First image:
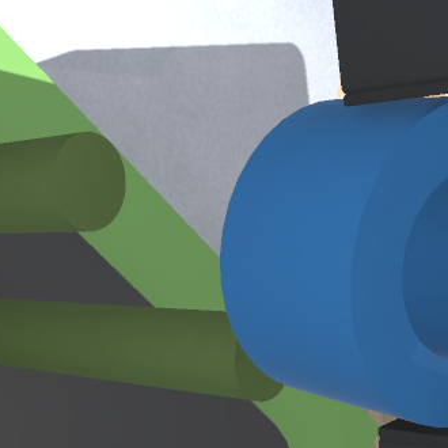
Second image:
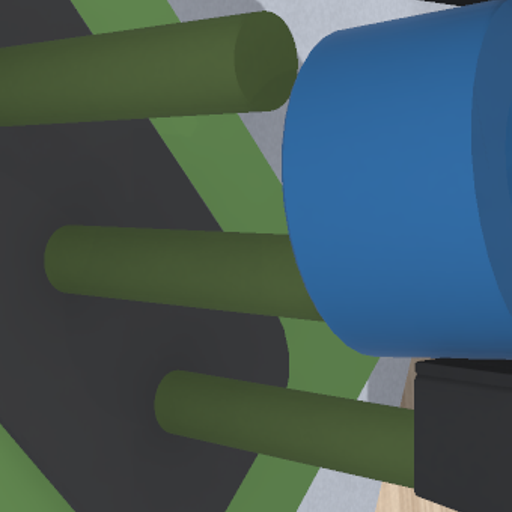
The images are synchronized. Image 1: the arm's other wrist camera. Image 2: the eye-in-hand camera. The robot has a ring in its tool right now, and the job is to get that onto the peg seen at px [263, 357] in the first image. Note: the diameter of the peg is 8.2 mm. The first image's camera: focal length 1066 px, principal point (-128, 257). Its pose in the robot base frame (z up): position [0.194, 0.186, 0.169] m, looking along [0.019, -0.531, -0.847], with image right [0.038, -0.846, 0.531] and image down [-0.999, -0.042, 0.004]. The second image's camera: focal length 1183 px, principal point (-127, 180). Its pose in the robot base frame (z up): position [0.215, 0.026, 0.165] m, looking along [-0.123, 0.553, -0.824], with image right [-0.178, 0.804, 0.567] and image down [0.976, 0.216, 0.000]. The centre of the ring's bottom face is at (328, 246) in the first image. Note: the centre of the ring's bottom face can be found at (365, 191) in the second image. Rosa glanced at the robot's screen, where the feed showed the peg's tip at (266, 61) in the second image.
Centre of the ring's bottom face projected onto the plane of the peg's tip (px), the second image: (271, 190)
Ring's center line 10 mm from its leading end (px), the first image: (435, 260)
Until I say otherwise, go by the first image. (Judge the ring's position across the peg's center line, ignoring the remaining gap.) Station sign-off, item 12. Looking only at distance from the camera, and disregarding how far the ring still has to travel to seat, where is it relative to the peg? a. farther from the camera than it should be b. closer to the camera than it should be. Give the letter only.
b
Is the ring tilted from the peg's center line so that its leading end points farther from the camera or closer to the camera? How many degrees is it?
Farther, 6 deg
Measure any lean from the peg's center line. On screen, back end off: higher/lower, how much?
Lower, 7°
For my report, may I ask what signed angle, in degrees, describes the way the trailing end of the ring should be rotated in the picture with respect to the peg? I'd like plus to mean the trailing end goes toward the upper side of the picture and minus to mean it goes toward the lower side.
+7°
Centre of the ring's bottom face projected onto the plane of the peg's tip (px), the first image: (246, 246)
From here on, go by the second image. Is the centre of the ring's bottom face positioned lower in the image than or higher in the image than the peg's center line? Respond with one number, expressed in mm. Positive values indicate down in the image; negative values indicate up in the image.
10.5
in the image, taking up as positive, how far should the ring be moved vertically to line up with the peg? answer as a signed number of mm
+10.5 mm
